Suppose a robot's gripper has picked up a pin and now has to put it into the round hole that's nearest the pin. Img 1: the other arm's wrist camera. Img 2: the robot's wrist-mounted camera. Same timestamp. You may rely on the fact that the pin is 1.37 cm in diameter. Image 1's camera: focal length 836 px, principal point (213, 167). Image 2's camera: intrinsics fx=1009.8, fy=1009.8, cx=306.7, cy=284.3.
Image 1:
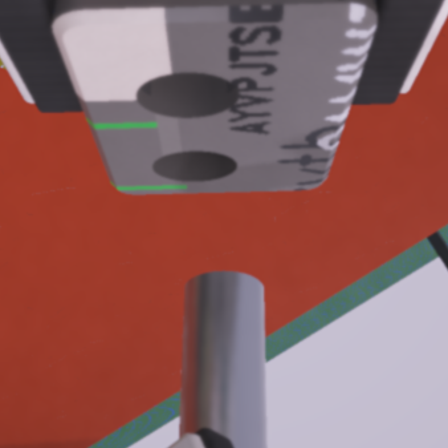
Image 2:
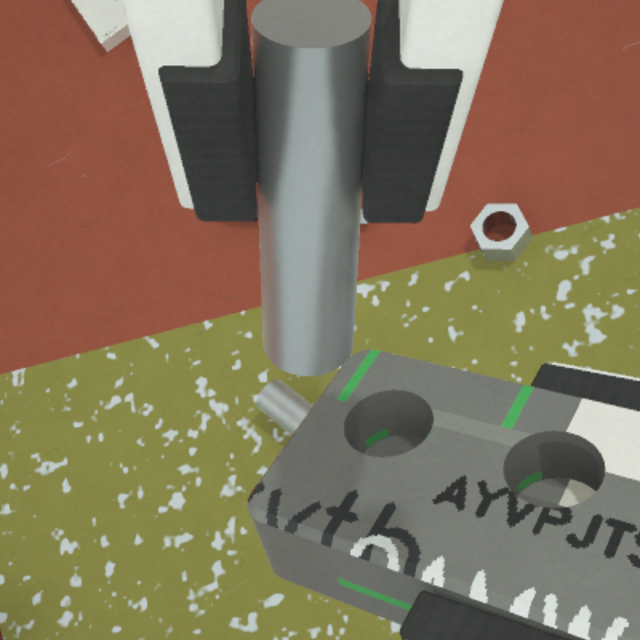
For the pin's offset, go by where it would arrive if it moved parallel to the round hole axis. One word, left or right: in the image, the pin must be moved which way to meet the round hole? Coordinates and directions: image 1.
left

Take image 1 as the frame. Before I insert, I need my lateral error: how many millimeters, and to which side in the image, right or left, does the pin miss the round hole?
5 mm, right

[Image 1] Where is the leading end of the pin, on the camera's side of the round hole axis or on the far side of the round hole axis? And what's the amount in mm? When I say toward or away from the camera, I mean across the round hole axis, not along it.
8 mm to the far side

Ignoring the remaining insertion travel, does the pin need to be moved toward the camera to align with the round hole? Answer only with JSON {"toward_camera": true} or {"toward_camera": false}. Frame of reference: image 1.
{"toward_camera": true}

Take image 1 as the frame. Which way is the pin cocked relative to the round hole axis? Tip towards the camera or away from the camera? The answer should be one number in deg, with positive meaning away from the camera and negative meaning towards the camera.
14

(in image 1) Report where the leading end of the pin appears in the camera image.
(223, 289)

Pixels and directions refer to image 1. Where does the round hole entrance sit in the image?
(194, 167)

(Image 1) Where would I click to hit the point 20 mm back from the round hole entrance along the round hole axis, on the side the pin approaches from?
(196, 281)

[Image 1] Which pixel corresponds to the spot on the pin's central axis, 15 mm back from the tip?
(223, 373)

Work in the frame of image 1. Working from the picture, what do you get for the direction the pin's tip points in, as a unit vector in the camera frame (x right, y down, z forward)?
[0.01, -0.82, 0.57]

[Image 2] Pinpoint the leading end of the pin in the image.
(308, 341)

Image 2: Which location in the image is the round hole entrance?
(388, 422)

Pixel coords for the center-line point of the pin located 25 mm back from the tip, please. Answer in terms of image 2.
(309, 214)

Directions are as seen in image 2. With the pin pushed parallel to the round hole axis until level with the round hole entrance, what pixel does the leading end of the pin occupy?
(334, 430)

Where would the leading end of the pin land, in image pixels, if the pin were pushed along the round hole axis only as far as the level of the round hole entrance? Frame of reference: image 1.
(221, 181)
